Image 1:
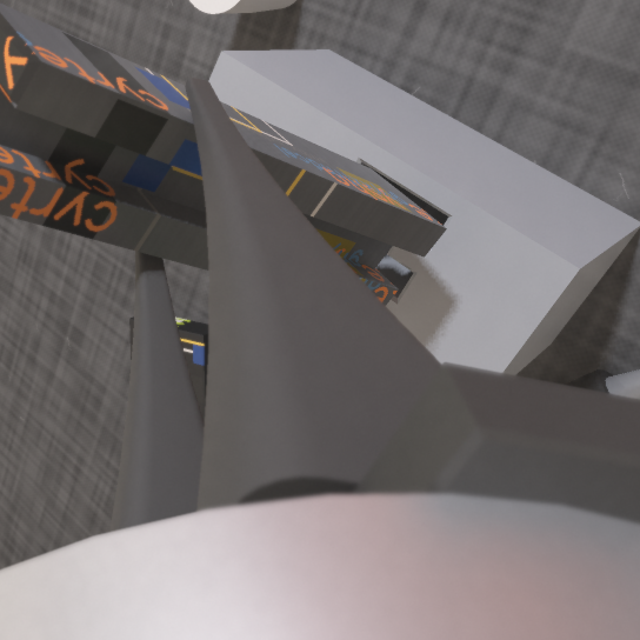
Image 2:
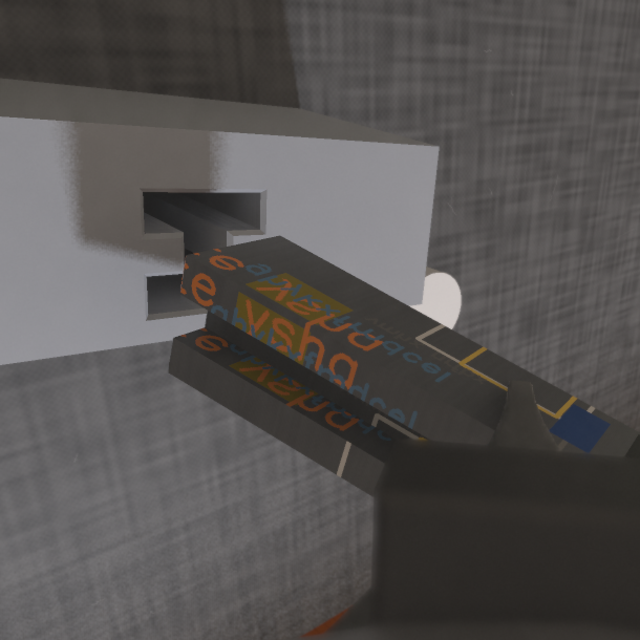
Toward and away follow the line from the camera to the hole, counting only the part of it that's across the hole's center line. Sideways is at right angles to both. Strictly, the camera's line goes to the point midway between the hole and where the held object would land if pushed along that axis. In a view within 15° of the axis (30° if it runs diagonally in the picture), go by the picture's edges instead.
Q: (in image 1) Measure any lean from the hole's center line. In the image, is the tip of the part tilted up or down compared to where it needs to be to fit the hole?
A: down
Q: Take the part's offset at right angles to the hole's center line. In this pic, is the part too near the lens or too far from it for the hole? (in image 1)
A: Too near
